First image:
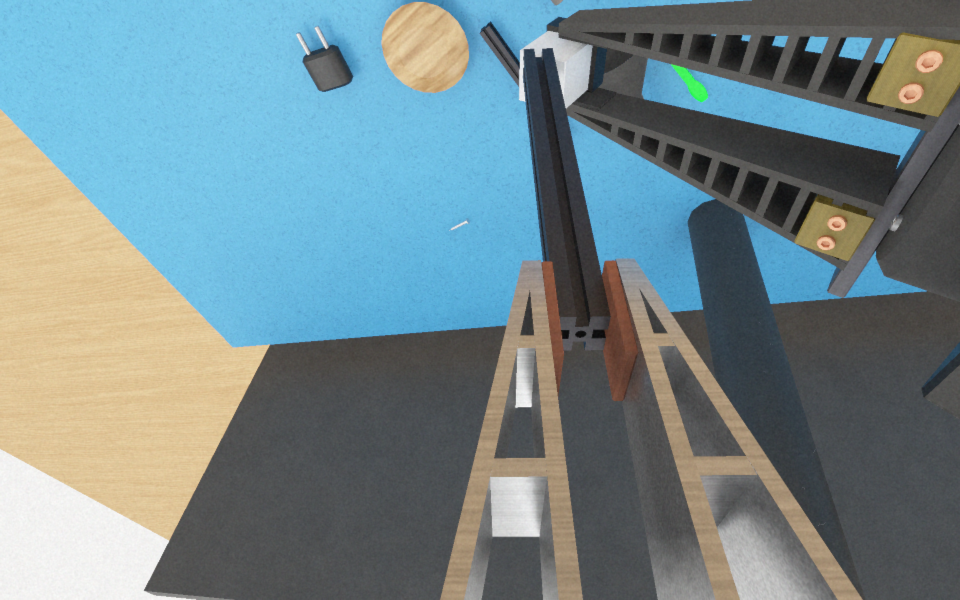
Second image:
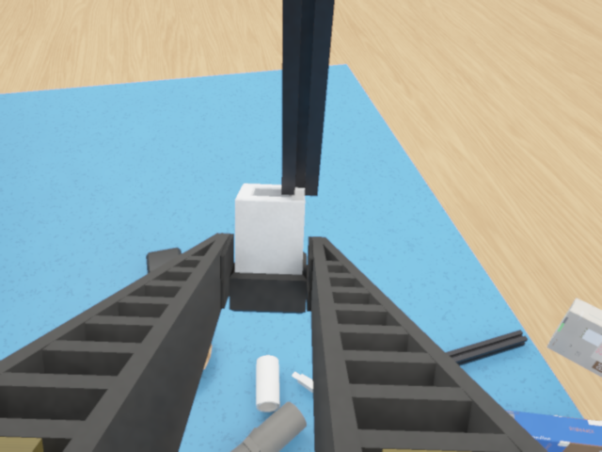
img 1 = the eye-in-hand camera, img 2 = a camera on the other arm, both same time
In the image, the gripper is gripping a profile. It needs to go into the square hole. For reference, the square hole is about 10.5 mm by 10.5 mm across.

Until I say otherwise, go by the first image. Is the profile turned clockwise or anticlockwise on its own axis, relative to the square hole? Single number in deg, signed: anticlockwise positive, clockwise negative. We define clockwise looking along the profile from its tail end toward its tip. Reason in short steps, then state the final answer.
Across its tip, its midline runs from (523, 63) to (551, 62)
Matched to the square hole, that would run from (523, 63) to (551, 62)
So it's rolled about 0°
Answer: 0
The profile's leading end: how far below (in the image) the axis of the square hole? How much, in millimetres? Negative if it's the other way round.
-5.8
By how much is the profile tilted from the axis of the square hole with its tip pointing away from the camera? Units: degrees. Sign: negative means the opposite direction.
26
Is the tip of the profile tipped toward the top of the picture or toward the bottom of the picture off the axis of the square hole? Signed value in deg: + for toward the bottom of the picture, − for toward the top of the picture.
-22
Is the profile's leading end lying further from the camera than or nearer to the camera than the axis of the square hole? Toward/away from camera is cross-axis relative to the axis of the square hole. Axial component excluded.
nearer
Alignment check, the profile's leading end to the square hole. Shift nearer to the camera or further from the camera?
further
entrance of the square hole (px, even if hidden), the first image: (540, 81)
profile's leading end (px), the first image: (537, 63)
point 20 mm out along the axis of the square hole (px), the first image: (511, 104)
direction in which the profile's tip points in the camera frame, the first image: [0.01, -0.73, 0.69]
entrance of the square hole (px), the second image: (272, 191)
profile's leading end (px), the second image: (300, 182)
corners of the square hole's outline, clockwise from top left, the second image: (255, 186), (291, 188), (290, 196), (251, 195)
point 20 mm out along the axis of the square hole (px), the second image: (273, 119)
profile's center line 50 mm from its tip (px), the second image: (307, 11)
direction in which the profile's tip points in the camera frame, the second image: [-0.04, 0.63, 0.78]
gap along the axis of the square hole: 3.0 mm
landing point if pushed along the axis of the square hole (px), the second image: (299, 192)
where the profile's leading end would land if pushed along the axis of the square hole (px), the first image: (541, 60)
